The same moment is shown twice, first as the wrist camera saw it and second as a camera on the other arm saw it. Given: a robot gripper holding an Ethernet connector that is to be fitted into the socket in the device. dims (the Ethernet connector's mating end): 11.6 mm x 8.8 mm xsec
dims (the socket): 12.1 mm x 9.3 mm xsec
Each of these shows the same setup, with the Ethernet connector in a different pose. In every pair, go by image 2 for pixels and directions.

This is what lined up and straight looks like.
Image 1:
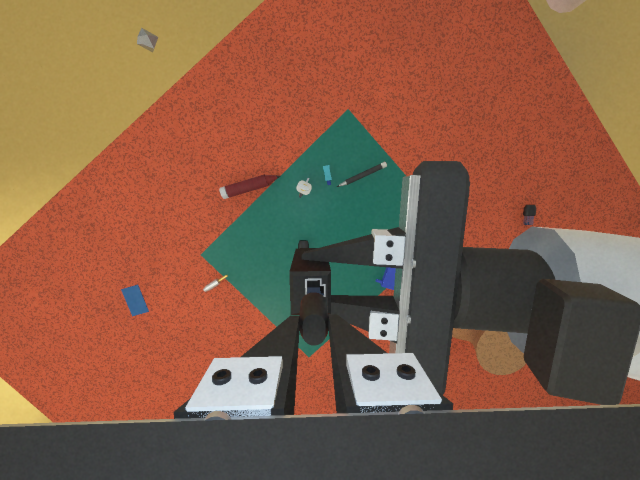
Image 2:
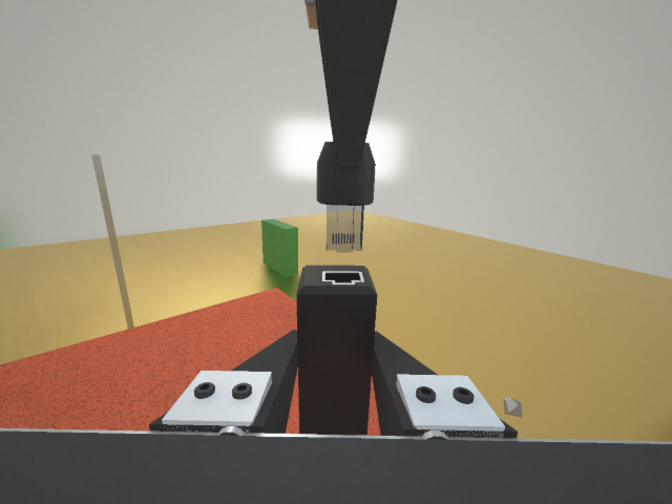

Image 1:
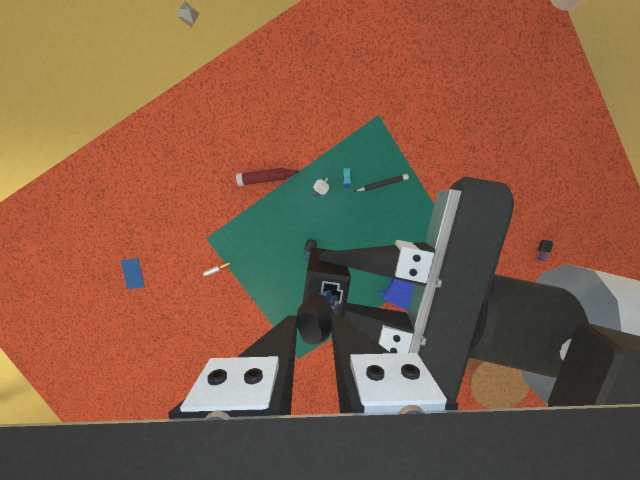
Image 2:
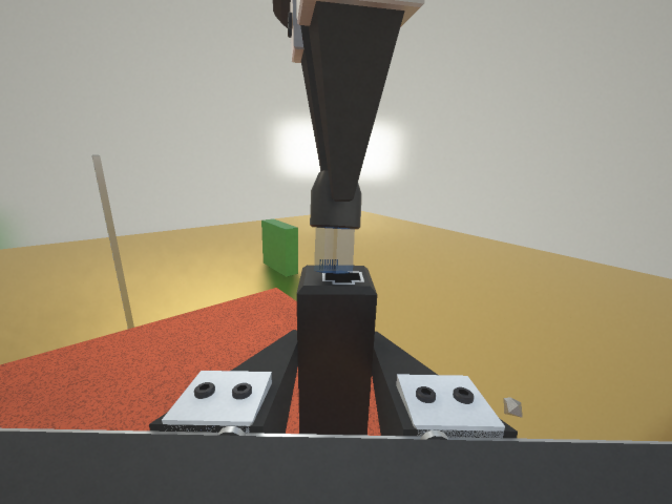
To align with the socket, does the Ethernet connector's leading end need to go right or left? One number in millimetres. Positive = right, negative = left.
3
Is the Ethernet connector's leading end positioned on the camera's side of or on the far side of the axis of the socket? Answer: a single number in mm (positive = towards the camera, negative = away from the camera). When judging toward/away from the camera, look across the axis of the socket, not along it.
0
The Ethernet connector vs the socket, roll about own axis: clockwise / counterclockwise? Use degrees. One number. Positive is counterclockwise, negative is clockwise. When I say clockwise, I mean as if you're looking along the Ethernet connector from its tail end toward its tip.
30
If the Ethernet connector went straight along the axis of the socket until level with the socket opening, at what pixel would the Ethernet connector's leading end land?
(333, 276)
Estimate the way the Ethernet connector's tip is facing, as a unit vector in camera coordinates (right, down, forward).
[-0.04, 1.00, 0.04]

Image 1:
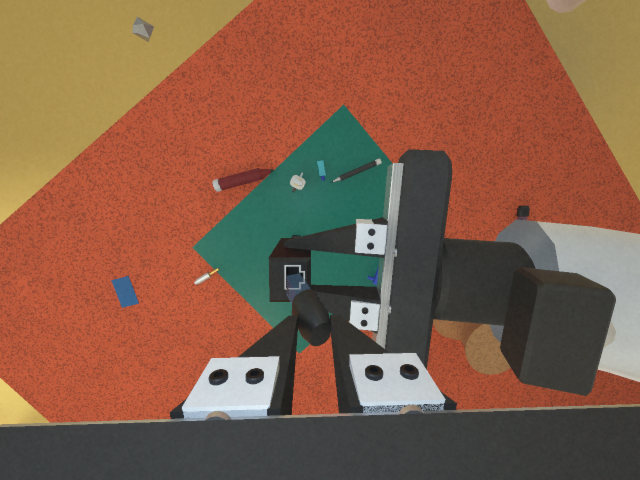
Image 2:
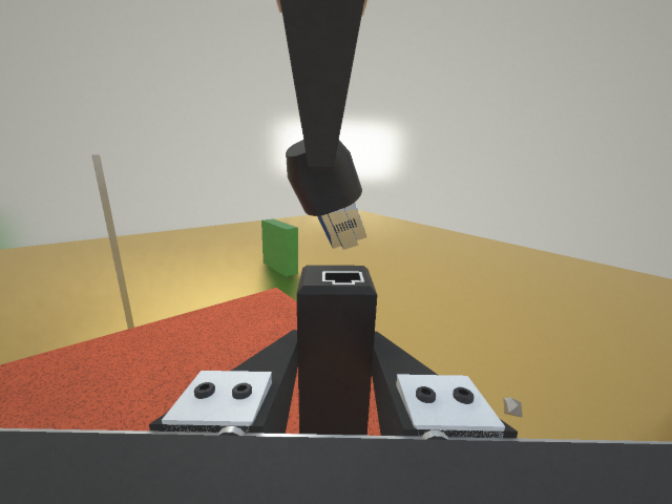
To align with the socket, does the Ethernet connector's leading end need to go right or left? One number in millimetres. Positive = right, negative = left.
-2
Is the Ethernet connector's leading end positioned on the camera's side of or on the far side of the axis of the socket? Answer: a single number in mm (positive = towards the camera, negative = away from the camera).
1
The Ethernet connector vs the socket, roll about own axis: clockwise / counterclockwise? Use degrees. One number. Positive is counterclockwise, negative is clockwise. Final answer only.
1
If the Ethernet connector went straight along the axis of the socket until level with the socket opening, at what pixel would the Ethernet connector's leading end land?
(347, 277)
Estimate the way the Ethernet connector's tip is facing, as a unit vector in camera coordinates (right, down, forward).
[0.33, 0.69, 0.65]
